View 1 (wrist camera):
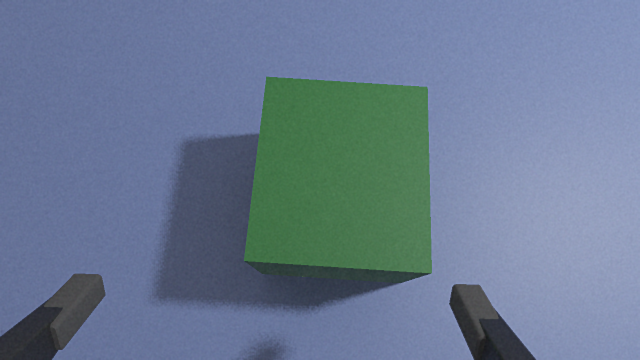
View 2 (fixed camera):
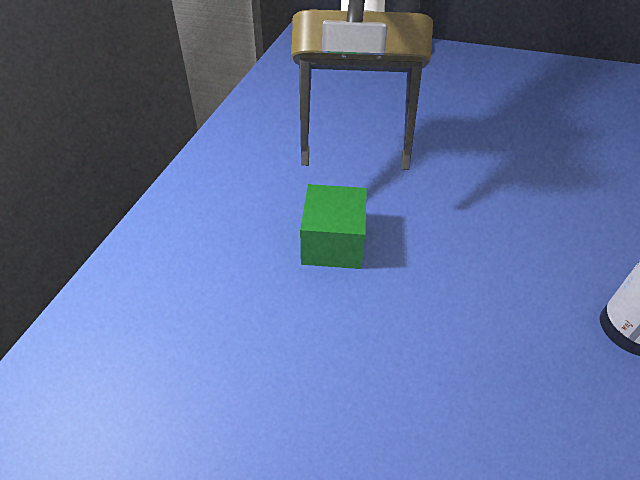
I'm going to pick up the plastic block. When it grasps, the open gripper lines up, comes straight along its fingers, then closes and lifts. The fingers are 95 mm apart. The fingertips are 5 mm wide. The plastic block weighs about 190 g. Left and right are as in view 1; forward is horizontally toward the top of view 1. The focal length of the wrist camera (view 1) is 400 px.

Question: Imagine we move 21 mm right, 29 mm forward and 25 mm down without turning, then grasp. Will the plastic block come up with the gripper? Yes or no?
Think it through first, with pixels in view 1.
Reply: Open fingertips: (212, 205) and (477, 213)
Their height above the table: 42 mm
Way in: clear.
The fingers overlap it by 11 mm from their tips.
Width at the pads: 61 mm
Once gripped, the pads press on it head-on.
Weight: about 190 g
Center of mass: (338, 187)
The pads can hold that.
Answer: Yes

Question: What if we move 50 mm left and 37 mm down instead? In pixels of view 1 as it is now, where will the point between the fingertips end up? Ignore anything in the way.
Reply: (148, 295)

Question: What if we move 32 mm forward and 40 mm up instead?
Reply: (266, 117)
